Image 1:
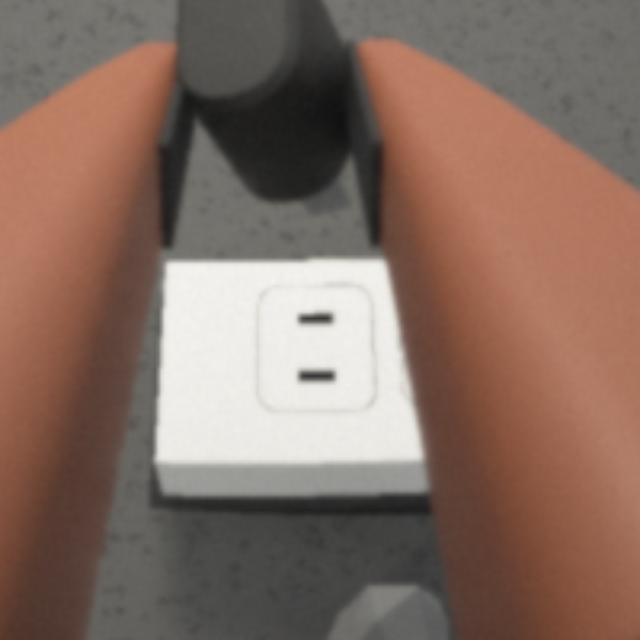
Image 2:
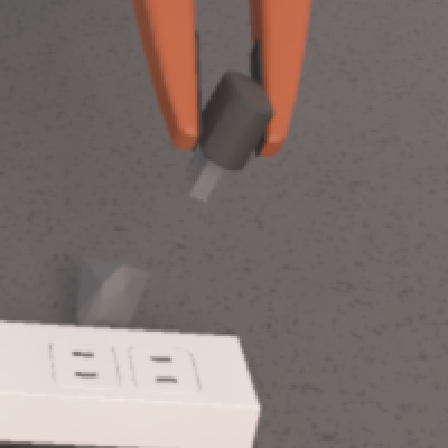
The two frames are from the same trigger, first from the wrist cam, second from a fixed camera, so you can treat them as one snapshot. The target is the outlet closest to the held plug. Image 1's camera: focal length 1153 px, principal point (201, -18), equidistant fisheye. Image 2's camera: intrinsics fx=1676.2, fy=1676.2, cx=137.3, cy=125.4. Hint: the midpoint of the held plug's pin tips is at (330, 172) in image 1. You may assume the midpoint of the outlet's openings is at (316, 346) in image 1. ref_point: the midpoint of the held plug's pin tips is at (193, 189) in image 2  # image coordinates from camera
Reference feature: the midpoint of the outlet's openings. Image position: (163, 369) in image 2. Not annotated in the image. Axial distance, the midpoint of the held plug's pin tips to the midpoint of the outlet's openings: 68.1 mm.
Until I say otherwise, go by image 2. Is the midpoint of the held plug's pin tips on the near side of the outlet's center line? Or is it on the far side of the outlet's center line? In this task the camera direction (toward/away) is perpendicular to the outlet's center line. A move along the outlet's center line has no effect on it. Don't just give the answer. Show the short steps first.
Image 2: tip at (193, 189), outlet at (163, 369)
Image 1: tip at (330, 172), outlet at (316, 346)
Let g be the gap along the axis, d the offset away from image 2's camera, and s the offset to the right in image 2
s ≈ -1.0 mm
In image 2 it looks 60.3 mm out along the axis: 0.85 g + 0.53 d = 60.3
In image 1 it looks 25.6 mm out along the axis: 0.44 g - 0.89 d + 0.13 s = 25.6
Solving: g = 68.0 mm, d = 4.7 mm
Answer: far side
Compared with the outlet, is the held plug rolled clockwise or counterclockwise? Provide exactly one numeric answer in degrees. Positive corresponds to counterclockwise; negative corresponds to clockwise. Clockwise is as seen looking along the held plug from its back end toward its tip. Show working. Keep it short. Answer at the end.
Across its tip, its midline runs from (185, 185) to (201, 192)
Matched to the outlet, that would run from (185, 185) to (201, 192)
So it's rolled about 0°
Answer: 0
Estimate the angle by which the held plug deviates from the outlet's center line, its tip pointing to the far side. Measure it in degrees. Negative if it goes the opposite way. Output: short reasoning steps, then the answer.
If it were straight, the held plug would be seen about 64° from end-on
It's seen about 71° from end-on
Its back end leans 71 - 64 = 7° to the far side, so its tip points to the near side
Answer: -7
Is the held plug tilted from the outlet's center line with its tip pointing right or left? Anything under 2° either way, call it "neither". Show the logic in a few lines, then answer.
Tip at (193, 189)
30 mm back along its center line: (237, 114)
If it were straight, that would be at (208, 107)
The difference has a component of 29.3 px right
At about 3.06 px/mm, that's 29.3 / 3.06 = 9.6 mm
Its back end leans asin(9.6 / 30) = 19° that way, so its tip points left
Answer: left
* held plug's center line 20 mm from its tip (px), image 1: (285, 95)
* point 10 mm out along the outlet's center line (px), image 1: (318, 323)
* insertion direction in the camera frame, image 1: [0.05, 0.70, 0.71]
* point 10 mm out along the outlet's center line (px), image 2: (168, 345)
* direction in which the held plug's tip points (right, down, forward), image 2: [-0.46, 0.83, 0.31]
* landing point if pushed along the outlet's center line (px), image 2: (162, 361)
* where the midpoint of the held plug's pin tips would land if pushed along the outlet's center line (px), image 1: (316, 369)
